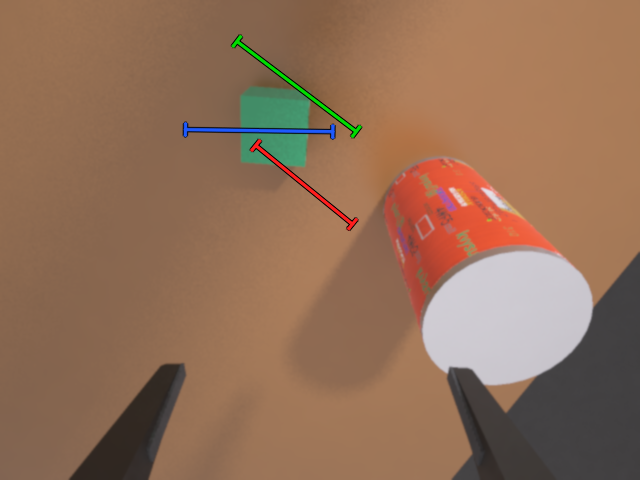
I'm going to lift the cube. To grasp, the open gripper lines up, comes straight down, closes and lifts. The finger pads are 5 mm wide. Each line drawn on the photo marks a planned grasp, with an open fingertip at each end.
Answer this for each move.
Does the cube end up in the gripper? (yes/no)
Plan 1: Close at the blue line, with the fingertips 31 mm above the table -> yes
